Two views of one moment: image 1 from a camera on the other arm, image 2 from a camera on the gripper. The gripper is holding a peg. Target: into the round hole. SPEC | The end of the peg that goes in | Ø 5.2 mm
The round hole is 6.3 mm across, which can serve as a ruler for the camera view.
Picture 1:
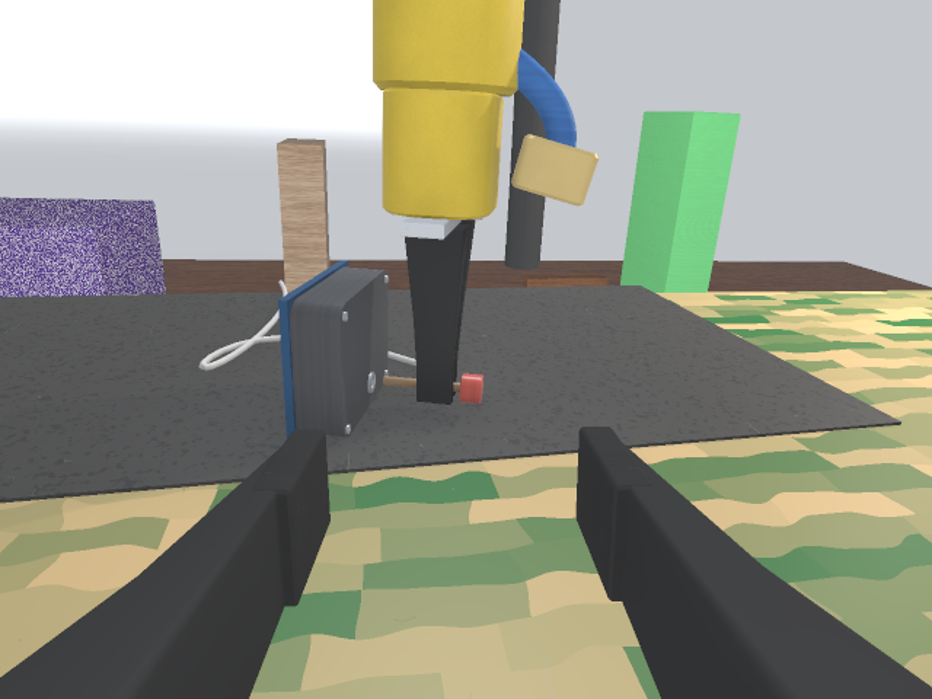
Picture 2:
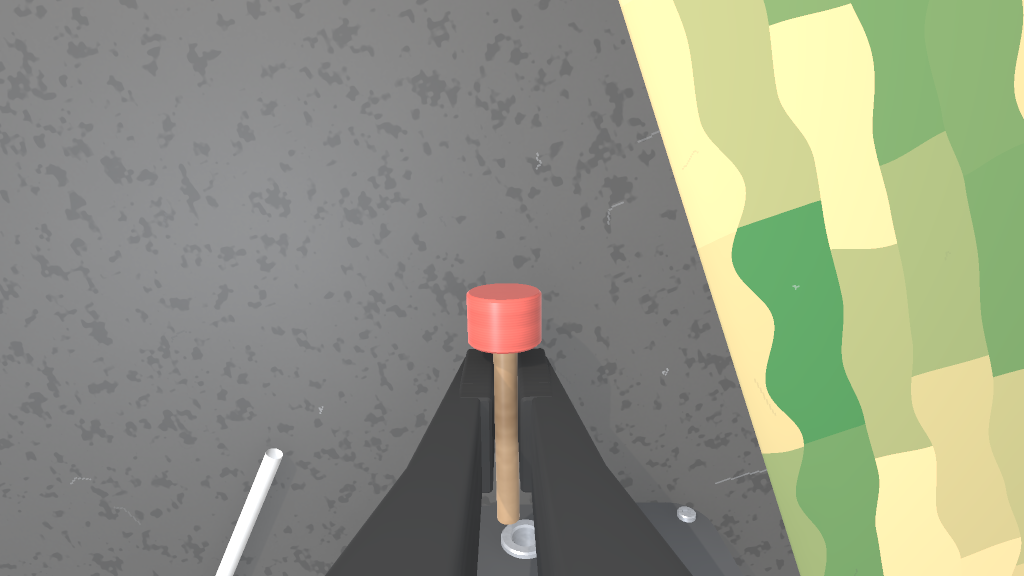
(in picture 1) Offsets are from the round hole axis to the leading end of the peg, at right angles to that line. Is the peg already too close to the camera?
No

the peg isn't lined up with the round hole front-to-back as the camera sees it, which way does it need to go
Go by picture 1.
forward, toward the camera

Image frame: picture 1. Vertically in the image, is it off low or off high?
High

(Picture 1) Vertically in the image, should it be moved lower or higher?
Lower
